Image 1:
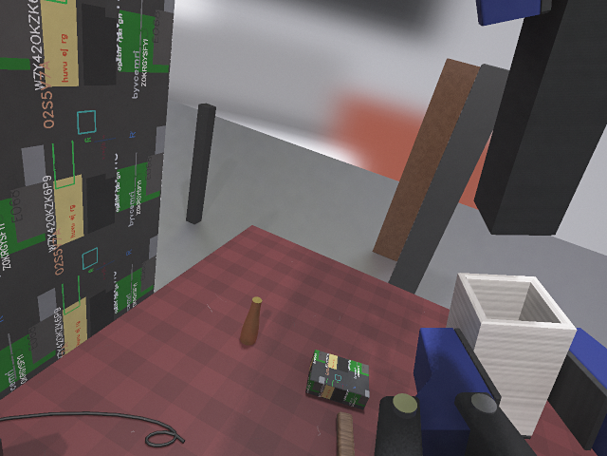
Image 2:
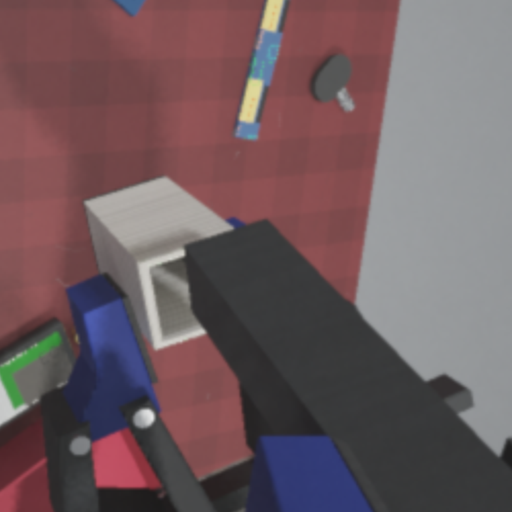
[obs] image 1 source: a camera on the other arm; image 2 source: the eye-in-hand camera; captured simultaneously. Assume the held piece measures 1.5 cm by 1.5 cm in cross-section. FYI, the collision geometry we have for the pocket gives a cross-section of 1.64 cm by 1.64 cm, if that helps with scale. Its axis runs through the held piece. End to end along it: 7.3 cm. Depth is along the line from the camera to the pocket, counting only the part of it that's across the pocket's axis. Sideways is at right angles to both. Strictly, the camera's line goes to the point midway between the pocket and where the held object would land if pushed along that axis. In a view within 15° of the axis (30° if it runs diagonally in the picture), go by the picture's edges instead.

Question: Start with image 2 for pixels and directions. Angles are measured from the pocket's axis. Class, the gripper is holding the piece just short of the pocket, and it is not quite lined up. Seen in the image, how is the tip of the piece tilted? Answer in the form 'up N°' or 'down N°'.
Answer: up 6.5°

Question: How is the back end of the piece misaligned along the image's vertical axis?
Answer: Tilted down

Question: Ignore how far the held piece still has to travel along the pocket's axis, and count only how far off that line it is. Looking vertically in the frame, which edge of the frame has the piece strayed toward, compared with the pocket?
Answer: The top edge

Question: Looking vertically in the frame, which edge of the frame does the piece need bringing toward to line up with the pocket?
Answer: The bottom edge

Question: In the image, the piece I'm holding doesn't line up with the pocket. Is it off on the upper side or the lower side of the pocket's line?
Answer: upper

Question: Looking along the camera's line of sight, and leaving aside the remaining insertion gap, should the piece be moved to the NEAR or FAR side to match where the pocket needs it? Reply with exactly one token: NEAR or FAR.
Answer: FAR

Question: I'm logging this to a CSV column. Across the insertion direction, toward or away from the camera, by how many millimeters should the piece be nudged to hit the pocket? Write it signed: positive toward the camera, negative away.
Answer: -10

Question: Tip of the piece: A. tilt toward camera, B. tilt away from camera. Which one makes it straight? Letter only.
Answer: B
